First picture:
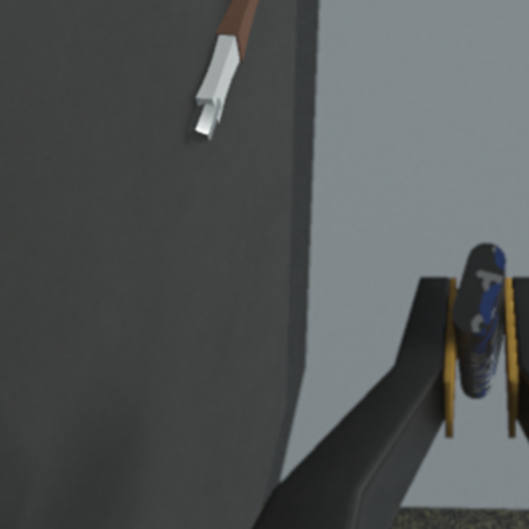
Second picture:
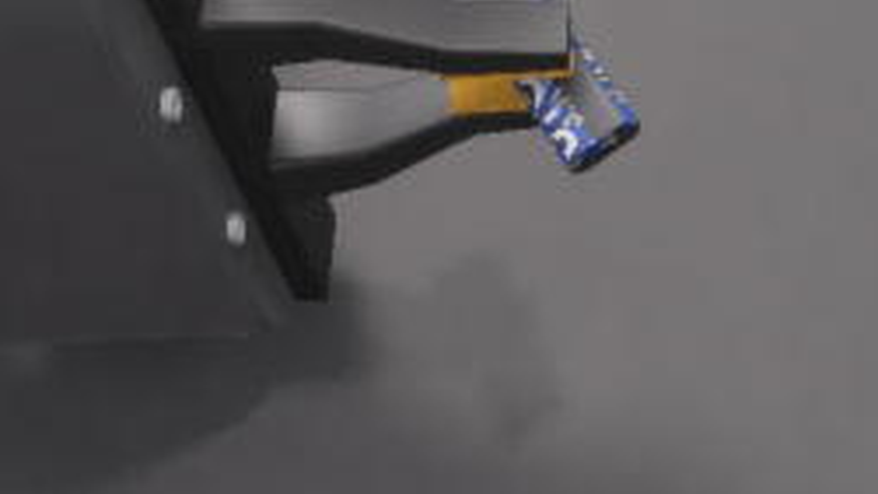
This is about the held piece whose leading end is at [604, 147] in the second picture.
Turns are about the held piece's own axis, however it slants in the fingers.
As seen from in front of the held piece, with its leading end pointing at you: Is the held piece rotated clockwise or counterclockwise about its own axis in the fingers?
counterclockwise
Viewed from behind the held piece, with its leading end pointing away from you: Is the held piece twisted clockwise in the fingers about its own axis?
yes
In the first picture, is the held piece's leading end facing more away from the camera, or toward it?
away
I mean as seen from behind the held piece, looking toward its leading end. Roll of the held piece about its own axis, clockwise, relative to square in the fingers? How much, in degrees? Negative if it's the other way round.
15
